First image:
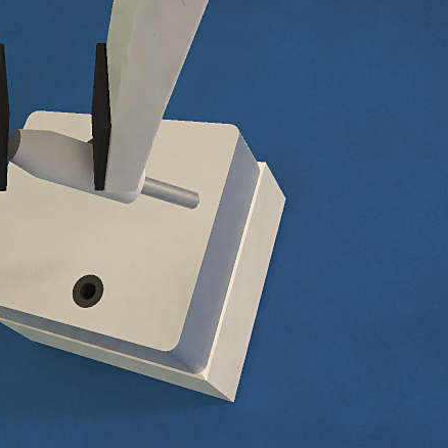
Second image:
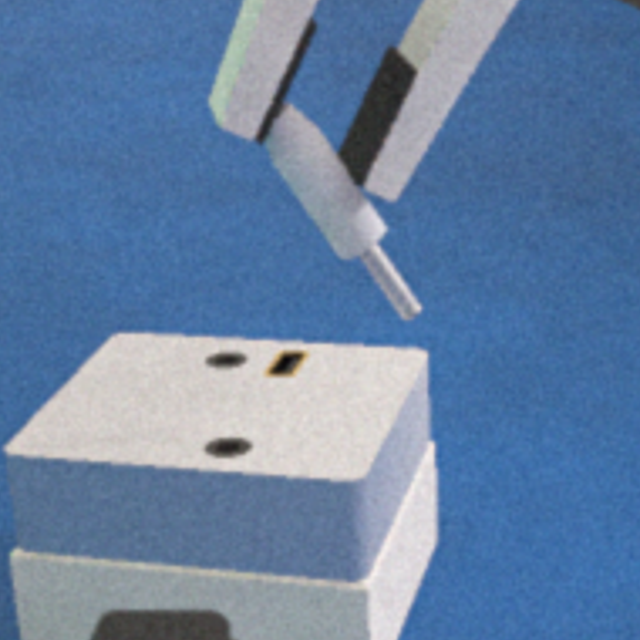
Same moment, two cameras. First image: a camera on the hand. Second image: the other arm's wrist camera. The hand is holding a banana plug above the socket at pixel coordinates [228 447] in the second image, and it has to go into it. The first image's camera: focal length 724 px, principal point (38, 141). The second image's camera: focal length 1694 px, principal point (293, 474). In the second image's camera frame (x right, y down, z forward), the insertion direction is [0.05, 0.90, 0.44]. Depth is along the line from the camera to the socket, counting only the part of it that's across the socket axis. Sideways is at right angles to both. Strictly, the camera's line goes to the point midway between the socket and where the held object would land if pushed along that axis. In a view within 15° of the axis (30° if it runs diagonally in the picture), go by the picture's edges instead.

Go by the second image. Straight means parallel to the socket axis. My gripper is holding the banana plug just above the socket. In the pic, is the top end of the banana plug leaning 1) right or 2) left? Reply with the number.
2
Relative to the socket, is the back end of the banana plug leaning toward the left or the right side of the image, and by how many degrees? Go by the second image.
Toward the left side, 30.8 degrees
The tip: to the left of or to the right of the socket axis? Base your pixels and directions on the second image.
Right
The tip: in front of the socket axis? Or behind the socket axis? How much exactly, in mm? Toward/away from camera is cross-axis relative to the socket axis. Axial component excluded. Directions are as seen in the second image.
12.1 mm behind
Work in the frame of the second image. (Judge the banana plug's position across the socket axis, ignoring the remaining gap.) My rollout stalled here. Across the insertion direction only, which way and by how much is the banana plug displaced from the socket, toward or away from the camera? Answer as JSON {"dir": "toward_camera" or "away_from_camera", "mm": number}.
{"dir": "away_from_camera", "mm": 12.1}
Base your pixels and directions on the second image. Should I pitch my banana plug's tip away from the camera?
No.
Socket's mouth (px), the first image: (87, 291)
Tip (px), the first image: (195, 201)
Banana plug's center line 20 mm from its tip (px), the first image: (123, 179)
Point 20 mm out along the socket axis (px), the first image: (52, 263)
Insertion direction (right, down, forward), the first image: [0.49, 0.49, 0.72]
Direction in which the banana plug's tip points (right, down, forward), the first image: [0.87, 0.28, 0.41]
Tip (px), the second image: (413, 314)
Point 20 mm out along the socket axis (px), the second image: (221, 349)
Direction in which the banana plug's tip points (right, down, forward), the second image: [0.55, 0.71, 0.44]
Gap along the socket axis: 20.3 mm
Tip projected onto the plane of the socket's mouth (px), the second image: (415, 412)
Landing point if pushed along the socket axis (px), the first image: (222, 236)
